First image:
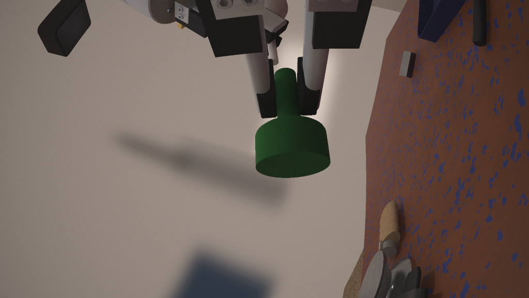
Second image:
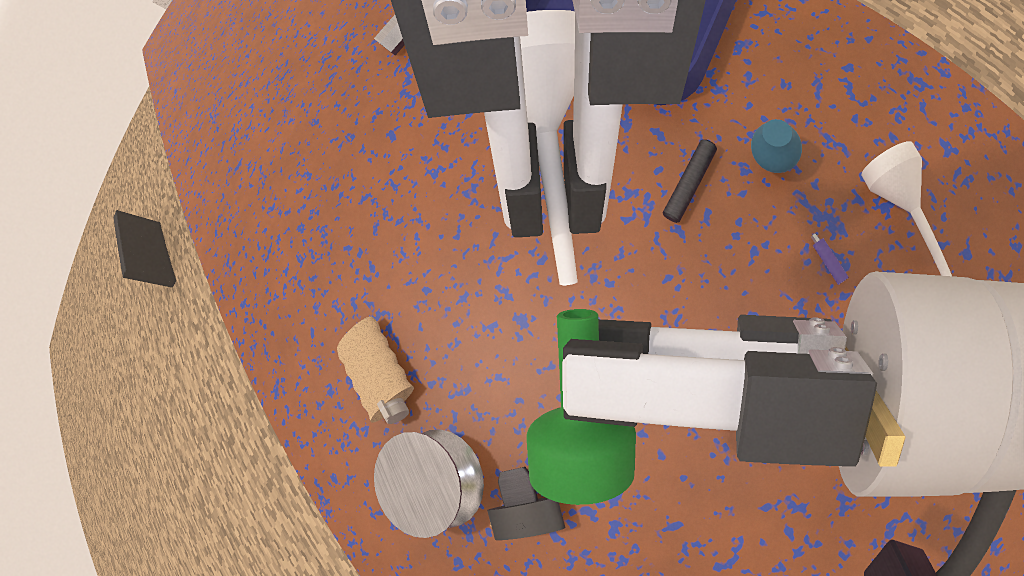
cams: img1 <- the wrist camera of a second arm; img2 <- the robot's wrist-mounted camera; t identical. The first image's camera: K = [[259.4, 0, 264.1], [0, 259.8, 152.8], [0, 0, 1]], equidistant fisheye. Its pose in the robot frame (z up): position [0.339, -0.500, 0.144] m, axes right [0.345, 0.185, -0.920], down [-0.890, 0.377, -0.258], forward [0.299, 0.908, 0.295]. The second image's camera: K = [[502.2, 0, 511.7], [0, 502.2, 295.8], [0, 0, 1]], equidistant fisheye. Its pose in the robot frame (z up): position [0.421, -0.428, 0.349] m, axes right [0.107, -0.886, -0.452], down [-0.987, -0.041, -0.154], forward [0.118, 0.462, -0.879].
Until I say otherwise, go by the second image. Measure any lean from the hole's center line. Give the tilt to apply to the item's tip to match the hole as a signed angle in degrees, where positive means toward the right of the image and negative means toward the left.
-5.2°
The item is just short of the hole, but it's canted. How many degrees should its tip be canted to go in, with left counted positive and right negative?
+5.2°
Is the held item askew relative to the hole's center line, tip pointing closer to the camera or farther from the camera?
Farther
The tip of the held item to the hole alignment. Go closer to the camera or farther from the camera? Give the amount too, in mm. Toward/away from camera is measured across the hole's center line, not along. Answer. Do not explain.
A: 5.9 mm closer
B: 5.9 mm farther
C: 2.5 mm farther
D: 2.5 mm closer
B
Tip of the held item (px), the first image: [274, 62]
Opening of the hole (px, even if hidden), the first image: [285, 74]
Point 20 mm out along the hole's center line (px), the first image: [282, 52]
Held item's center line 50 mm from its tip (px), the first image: [267, 22]
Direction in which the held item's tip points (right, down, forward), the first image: [0.08, 0.88, -0.46]
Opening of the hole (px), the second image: [577, 314]
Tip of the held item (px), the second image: [568, 282]
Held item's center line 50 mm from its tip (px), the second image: [543, 124]
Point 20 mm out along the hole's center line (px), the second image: [574, 254]
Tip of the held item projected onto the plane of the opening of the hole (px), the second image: [570, 319]
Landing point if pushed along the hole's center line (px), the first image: [275, 75]
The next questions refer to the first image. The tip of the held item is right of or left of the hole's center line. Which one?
Left
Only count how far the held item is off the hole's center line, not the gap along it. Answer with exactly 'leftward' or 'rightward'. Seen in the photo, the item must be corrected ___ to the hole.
rightward
